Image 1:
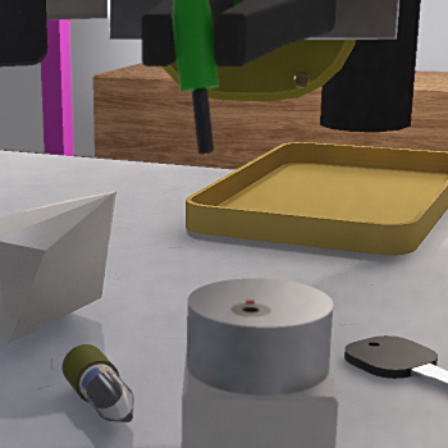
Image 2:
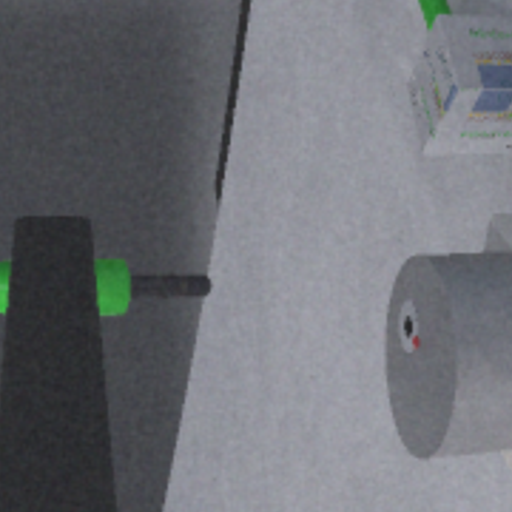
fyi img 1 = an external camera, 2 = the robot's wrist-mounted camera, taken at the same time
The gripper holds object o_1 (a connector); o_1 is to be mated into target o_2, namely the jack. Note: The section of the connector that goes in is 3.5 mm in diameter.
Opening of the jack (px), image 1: [250, 310]
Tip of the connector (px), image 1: [206, 153]
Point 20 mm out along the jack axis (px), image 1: [253, 224]
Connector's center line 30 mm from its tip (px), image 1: [191, 13]
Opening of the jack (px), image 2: [408, 326]
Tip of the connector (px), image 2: [208, 285]
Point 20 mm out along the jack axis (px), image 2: [293, 331]
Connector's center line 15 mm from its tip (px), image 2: [114, 286]
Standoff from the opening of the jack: 35 mm
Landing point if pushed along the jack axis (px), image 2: [423, 278]
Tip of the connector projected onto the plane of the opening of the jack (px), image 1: [203, 305]
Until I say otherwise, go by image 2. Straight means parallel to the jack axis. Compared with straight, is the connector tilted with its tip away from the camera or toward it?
It's tilted with its tip away from the camera.
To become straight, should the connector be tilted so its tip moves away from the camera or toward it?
It should be tilted so its tip moves toward the camera.
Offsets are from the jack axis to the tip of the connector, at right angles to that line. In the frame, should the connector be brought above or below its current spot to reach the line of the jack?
Below
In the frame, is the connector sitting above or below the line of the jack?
Above
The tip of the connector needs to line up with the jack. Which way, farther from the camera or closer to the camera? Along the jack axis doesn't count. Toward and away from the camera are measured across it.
Farther
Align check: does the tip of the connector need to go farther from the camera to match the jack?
Yes
